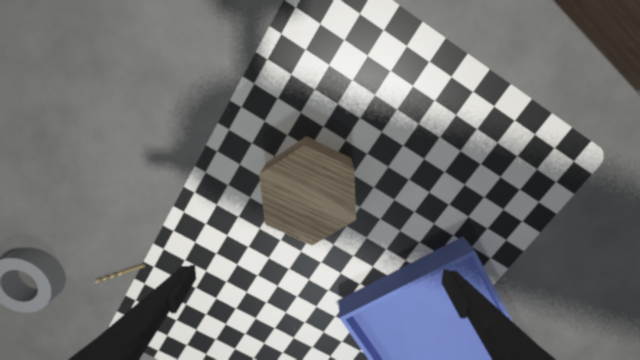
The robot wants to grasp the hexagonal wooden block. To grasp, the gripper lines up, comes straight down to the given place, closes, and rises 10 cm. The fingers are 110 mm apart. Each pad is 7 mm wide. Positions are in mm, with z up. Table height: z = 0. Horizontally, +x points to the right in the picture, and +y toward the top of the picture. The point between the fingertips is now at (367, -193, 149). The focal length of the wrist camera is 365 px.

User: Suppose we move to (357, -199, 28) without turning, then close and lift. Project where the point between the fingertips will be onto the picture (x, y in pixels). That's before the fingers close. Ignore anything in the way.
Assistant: (307, 194)

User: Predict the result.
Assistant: It's held firmly, and lifts cleanly.
